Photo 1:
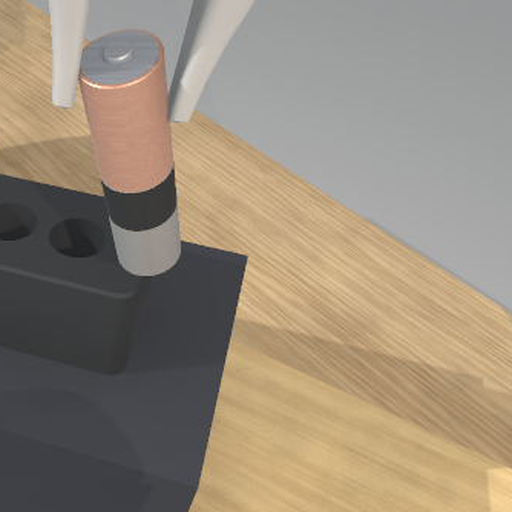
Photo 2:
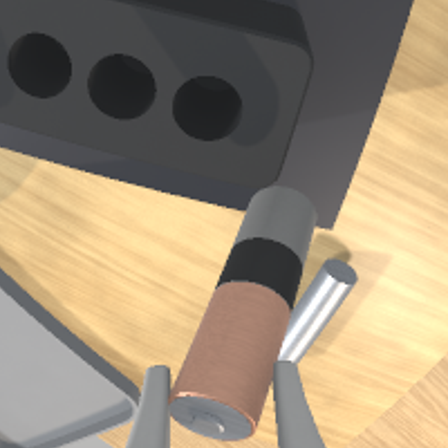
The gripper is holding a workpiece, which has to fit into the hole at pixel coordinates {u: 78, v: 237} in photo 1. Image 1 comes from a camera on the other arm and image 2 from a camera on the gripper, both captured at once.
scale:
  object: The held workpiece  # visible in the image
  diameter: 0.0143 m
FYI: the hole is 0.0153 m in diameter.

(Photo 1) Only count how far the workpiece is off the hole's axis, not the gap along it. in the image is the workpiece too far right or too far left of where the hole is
too far right

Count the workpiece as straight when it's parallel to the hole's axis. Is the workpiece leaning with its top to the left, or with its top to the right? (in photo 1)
Top to the left

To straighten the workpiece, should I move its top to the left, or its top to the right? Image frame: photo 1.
Top to the right

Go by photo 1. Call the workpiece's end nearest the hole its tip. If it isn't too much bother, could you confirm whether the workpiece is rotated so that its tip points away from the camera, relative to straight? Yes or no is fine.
Yes

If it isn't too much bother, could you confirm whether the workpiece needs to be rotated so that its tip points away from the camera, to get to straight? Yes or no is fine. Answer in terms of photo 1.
No

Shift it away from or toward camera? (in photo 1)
Away

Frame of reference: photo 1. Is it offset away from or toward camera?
Toward

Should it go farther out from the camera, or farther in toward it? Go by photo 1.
Farther out from the camera, 17 mm.
